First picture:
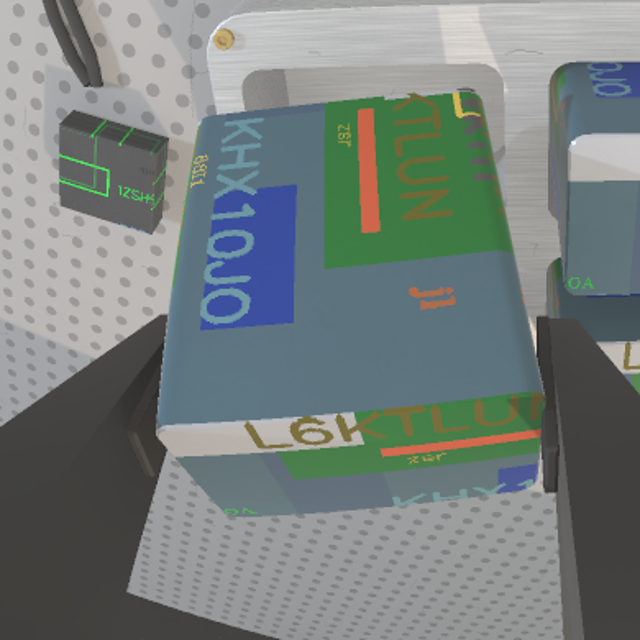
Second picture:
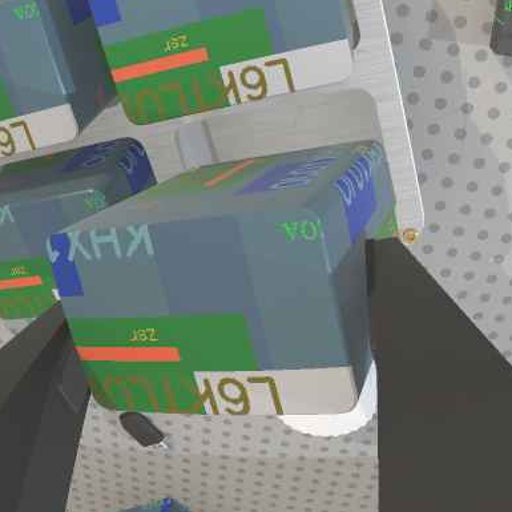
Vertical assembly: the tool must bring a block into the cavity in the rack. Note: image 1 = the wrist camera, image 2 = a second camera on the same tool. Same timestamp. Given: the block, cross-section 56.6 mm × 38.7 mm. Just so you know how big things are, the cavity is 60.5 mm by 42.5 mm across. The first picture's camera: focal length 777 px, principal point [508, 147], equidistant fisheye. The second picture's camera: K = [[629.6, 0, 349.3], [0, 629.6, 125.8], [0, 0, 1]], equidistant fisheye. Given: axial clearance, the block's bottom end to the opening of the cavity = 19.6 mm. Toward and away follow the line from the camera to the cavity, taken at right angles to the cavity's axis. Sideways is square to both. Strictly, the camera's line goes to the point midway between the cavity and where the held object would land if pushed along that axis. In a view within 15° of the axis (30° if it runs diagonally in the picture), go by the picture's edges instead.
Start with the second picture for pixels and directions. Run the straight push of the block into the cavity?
No. Swing the block's tail end 14° right and 11° farther from the camera, pivoting on its leading end. Move the block 4.6 mm left and 4.7 mm closer to the camera. Then slide it straight in.
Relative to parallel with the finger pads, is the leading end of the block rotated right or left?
Right
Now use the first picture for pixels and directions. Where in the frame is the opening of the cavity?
[375, 150]
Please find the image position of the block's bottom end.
[348, 170]
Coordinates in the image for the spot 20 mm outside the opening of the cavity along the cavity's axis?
[362, 196]
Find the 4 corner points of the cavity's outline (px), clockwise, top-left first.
[238, 70], [503, 62], [506, 224], [267, 225]
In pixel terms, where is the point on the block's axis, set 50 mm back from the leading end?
[357, 382]
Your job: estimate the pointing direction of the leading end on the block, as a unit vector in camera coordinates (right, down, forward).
[-0.16, -0.69, 0.70]
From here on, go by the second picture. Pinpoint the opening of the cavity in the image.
[285, 172]
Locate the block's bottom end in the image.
[293, 222]
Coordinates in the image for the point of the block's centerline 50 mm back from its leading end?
[221, 292]
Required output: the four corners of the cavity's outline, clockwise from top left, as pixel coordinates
[169, 127], [371, 84], [399, 214], [212, 247]
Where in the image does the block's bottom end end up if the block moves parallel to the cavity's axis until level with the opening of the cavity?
[298, 188]
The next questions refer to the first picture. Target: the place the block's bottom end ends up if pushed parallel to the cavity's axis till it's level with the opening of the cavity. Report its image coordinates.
[363, 126]
